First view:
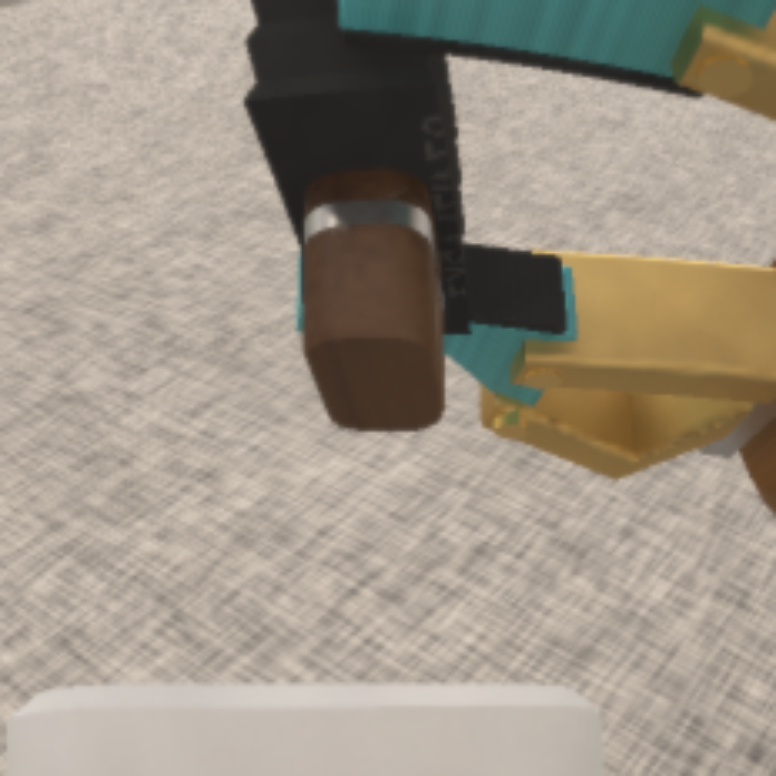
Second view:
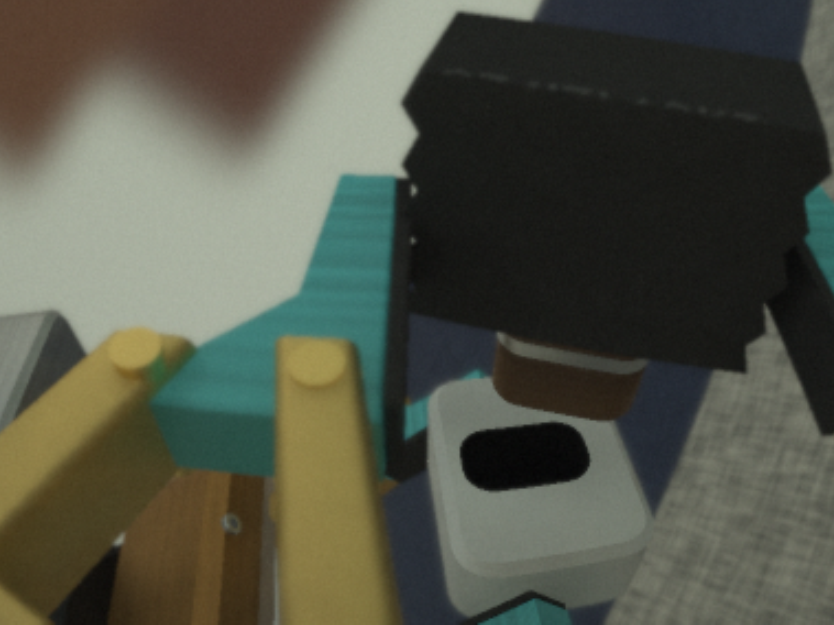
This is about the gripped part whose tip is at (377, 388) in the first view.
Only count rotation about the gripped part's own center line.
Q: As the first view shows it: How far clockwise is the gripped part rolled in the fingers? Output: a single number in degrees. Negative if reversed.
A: -16
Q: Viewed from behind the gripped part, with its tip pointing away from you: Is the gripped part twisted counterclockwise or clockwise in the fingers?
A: Clockwise
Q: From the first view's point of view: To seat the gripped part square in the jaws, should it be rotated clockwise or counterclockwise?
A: Clockwise
